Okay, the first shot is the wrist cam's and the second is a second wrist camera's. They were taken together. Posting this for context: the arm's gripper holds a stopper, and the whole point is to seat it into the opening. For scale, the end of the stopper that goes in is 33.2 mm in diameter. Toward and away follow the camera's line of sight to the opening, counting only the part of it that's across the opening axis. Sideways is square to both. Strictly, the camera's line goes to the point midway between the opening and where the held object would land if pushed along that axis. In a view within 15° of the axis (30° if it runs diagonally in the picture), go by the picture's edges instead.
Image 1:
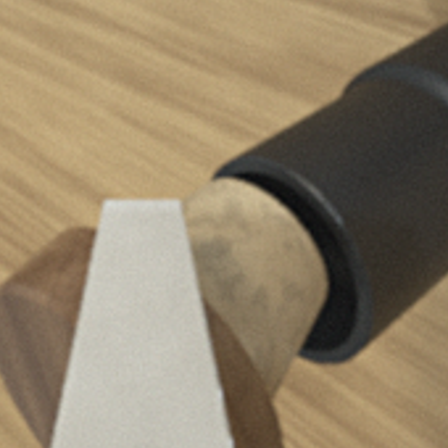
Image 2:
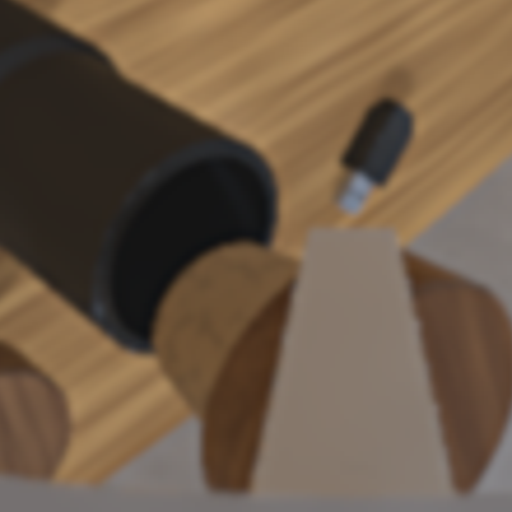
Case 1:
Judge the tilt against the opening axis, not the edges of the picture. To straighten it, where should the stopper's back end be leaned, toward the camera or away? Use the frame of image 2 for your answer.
It should be leaned away from the camera.

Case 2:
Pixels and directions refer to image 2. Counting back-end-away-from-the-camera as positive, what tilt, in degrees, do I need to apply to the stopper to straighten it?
11 degrees

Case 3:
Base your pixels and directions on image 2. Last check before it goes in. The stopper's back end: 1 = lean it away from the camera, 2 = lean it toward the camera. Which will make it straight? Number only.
1

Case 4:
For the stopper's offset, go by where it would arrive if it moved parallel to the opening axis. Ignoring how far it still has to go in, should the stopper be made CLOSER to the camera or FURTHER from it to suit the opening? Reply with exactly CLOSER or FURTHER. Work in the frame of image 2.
CLOSER

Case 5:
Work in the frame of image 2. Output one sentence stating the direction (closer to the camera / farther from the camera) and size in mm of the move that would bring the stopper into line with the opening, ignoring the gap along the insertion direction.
Move it 6.1 mm closer to the camera.

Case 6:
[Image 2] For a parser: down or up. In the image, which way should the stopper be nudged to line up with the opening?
up

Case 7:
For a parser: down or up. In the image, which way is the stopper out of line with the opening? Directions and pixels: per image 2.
down
